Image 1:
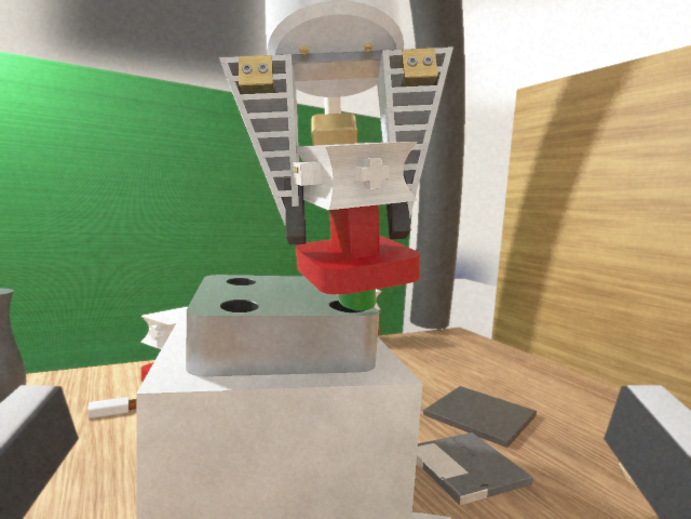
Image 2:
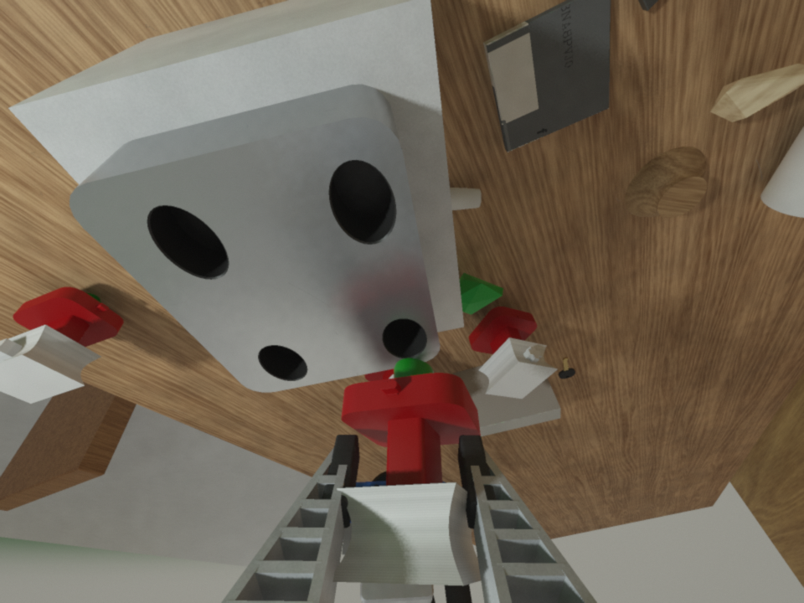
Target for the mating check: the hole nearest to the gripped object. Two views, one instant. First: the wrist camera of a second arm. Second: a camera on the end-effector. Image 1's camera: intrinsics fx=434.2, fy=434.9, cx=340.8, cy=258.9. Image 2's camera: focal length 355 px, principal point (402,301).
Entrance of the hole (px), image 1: (347,306)
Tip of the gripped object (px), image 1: (356,301)
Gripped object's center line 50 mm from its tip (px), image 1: (352,206)
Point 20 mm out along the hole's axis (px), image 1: (349,271)
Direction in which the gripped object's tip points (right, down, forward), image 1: [0.05, 0.96, 0.26]
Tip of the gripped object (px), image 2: (414,370)
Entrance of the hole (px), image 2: (404,339)
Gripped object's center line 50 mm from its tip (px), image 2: (416,485)
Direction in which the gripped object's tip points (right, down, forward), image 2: [0.01, -0.81, 0.59]
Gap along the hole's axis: 6.6 mm
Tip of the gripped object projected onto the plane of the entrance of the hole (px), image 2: (412,359)
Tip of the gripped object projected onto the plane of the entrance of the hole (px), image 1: (355,313)

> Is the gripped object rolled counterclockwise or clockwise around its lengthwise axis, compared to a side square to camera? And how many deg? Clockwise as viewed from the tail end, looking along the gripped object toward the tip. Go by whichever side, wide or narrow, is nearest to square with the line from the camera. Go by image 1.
Counterclockwise, 22°

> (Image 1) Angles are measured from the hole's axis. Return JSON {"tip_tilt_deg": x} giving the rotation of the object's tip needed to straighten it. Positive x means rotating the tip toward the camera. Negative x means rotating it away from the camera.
{"tip_tilt_deg": 9}

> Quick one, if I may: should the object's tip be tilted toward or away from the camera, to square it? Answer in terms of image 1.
Toward

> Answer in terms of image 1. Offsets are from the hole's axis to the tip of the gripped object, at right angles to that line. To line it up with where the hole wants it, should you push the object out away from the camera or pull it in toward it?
Push out

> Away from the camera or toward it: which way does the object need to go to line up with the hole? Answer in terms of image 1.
away

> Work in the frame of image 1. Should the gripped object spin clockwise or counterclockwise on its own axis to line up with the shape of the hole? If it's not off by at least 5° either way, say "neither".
Clockwise

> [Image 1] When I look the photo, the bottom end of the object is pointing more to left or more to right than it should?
right

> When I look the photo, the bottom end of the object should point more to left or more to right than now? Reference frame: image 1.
left

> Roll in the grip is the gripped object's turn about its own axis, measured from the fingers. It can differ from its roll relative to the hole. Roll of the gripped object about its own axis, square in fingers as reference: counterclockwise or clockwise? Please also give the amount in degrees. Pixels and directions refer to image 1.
Counterclockwise, 18°
